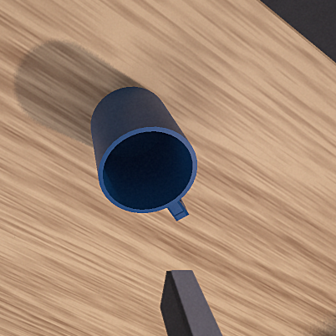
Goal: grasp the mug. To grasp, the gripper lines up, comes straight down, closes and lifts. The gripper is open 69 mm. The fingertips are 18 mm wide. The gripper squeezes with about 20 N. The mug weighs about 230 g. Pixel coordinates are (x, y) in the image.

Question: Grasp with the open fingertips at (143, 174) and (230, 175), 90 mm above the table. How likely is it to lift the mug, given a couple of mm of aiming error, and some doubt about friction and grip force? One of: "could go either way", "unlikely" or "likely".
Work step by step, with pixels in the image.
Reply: Way in: clear.
The fingers overlap it by 9 mm from their tips.
Width at the pads: 6 mm
Once gripped, the pads press on it head-on.
Weight: about 230 g
Center of mass: (139, 147), 31 mm horizontally from the middle of where it's gripped
The pads can hold that.
Answer: likely
